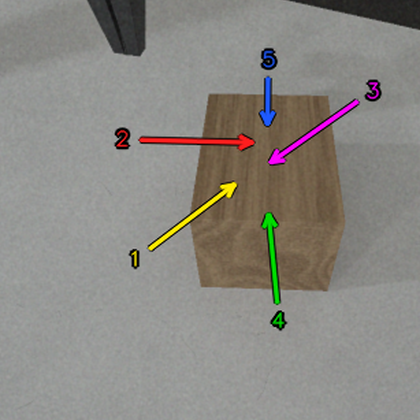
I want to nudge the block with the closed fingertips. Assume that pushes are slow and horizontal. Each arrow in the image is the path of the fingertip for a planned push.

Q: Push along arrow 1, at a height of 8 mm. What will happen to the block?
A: It slides, and turns clockwise by about 15° (seen from above).
